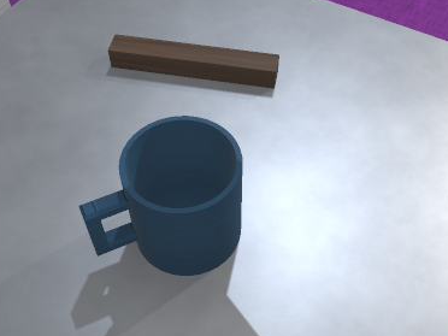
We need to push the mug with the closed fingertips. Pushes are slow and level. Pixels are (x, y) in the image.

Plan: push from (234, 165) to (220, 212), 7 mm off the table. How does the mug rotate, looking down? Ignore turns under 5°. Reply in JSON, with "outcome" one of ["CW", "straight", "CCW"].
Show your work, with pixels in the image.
In the image, it goes mostly down.
The center of mass is at (177, 205). Projected to the push's height, it's at (179, 225).
The push's line passes right of the center of mass.
Pushing down, right of the center of mass, turns it clockwise.
Answer: {"outcome": "CW"}
